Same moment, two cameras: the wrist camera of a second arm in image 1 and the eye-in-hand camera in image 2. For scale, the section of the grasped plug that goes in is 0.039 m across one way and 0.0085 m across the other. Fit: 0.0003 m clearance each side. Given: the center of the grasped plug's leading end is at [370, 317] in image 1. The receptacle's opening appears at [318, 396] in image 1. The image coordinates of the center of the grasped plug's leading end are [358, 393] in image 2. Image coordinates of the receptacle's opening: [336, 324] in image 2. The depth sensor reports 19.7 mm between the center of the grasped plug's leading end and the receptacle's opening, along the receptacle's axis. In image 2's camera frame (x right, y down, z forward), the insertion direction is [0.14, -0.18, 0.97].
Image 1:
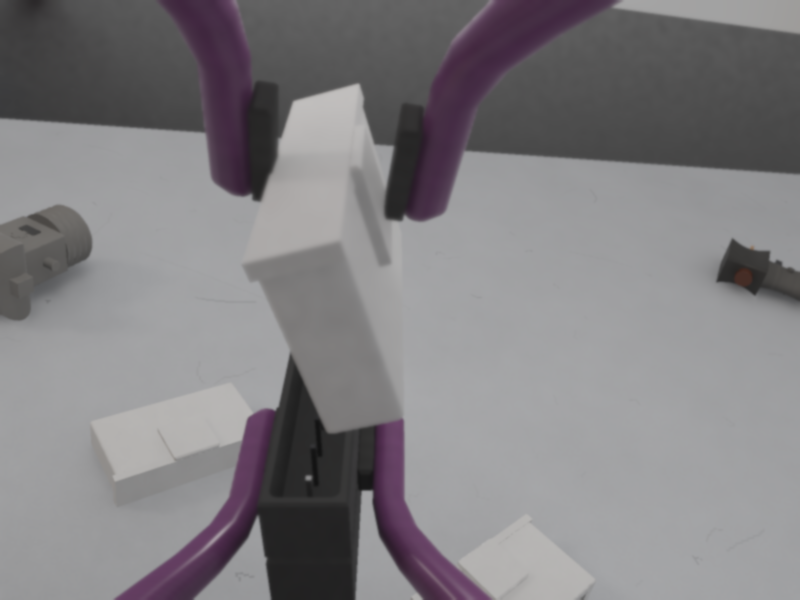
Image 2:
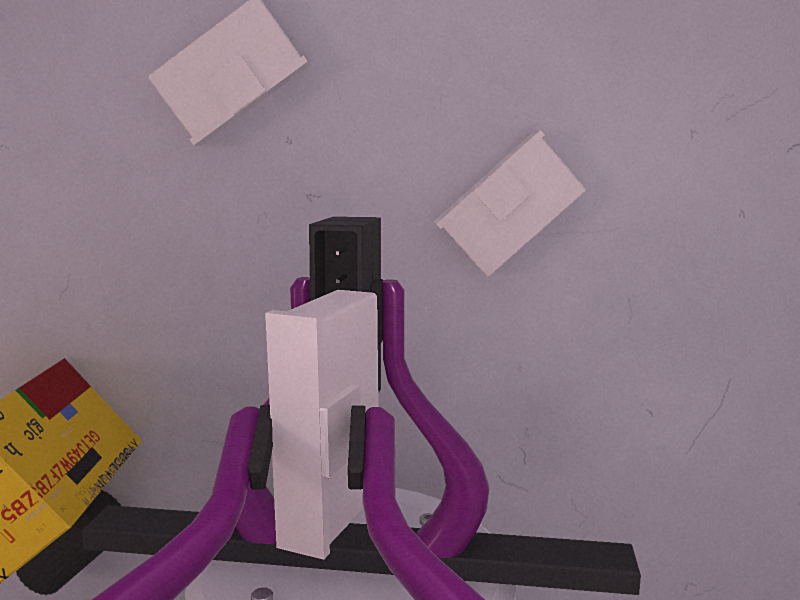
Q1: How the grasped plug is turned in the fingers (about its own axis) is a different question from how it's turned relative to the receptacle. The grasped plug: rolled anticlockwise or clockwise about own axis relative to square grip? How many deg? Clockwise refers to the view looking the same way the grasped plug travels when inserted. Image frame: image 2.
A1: Anticlockwise, 1°
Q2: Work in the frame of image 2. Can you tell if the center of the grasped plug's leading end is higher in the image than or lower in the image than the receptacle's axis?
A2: Lower
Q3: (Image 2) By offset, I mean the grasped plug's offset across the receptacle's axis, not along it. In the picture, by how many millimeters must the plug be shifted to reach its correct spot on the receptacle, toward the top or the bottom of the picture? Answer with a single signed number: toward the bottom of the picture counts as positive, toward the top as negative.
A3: -8.5 mm
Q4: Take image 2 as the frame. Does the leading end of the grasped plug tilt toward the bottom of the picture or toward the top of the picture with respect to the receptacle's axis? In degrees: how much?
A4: Up, 2°
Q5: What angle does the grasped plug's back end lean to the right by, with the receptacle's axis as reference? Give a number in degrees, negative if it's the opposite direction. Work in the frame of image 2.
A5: -15
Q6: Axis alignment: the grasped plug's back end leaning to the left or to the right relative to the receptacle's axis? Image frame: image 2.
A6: Left
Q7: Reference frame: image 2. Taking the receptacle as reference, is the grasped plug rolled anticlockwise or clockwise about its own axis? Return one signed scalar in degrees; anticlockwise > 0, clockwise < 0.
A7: 0
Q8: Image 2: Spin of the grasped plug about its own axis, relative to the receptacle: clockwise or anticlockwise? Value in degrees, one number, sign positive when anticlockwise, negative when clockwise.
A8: 0
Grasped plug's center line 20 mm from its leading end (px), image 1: [319, 176]
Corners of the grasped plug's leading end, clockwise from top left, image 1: [346, 246], [402, 233], [405, 420], [326, 436]
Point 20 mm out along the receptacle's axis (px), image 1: [309, 281]
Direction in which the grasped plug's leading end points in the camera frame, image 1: [0.26, 0.79, 0.55]
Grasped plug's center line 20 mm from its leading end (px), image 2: [303, 433]
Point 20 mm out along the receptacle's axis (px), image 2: [312, 347]
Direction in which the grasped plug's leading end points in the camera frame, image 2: [0.39, -0.21, 0.90]
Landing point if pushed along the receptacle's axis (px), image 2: [376, 364]
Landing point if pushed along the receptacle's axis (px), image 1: [373, 435]
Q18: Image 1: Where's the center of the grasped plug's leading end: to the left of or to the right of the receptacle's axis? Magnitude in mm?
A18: Right, 7.6 mm
